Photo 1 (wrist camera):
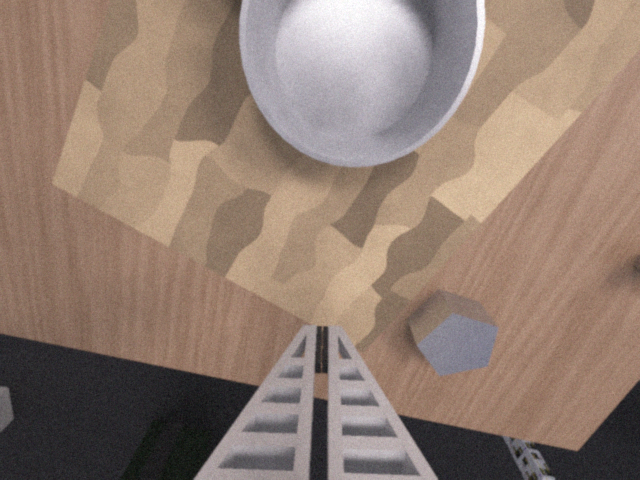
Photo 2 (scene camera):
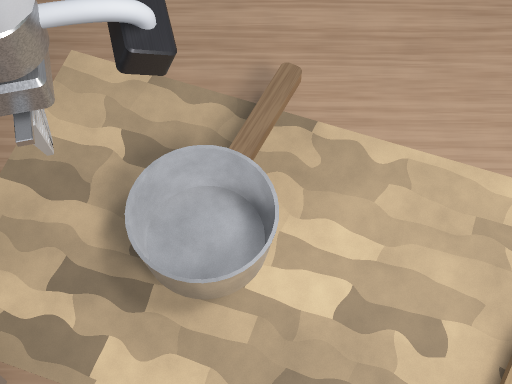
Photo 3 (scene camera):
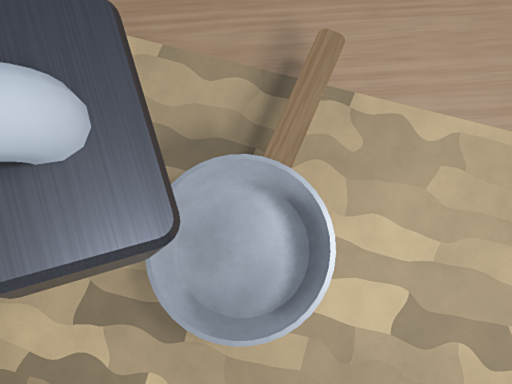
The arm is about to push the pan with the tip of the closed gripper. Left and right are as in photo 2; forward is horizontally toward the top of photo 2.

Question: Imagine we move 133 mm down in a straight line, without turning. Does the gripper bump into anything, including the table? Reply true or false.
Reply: false
